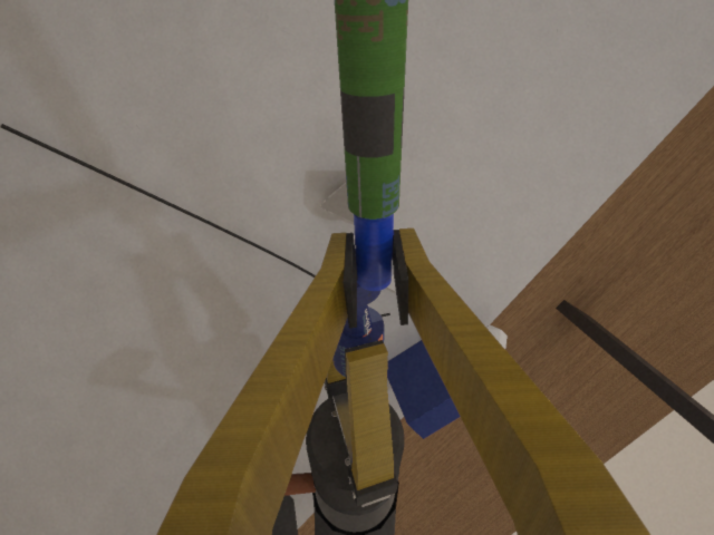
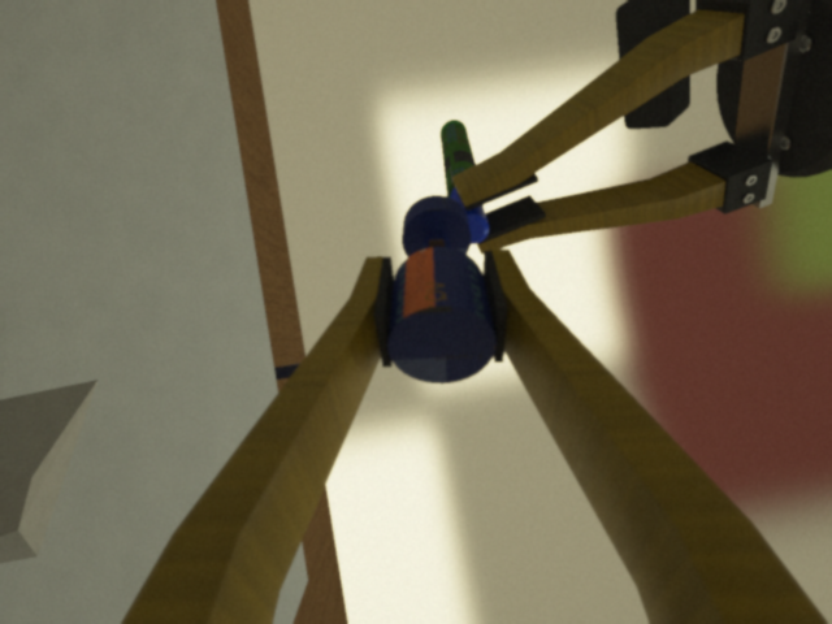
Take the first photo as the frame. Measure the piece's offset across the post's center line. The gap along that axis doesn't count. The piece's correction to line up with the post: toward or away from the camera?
Toward

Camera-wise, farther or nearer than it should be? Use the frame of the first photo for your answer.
Farther

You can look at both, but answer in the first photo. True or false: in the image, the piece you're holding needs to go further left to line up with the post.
False
